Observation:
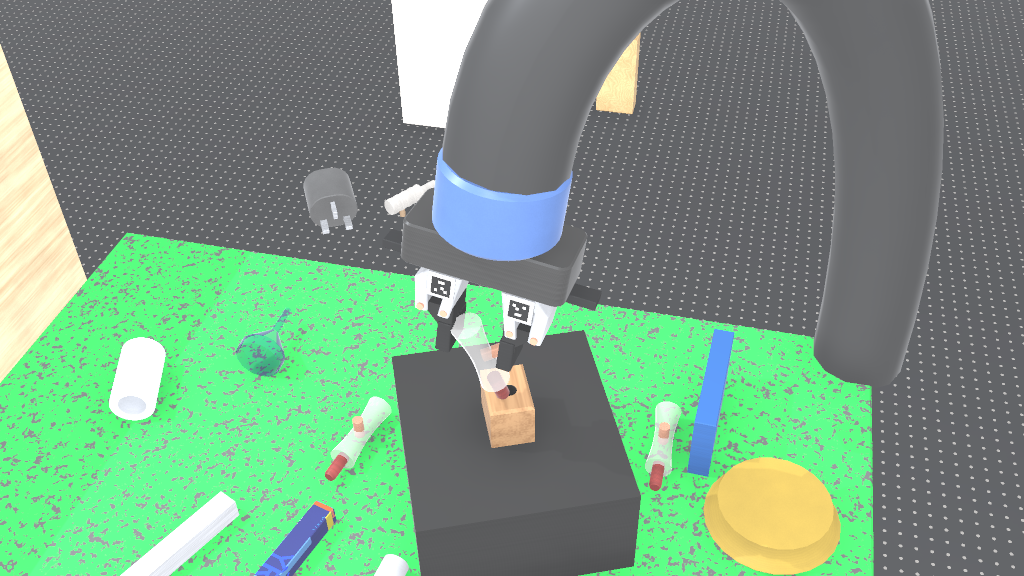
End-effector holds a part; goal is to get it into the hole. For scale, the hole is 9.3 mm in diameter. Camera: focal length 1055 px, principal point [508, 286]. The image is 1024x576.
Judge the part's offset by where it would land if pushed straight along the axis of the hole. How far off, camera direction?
6.1 mm too close to the camera.

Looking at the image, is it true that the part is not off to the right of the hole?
Yes

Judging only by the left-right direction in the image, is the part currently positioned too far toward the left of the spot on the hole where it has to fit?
Yes

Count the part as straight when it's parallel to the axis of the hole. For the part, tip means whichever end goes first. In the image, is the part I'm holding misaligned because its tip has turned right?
Yes

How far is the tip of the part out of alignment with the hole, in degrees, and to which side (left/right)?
16 degrees, right

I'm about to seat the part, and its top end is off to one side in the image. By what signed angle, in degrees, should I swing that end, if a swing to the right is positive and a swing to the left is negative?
16°

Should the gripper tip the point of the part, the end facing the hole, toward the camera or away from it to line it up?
Toward the camera

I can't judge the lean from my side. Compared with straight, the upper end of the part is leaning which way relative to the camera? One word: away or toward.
toward

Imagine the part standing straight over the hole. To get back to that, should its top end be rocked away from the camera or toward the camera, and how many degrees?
Away from the camera, 8 degrees.
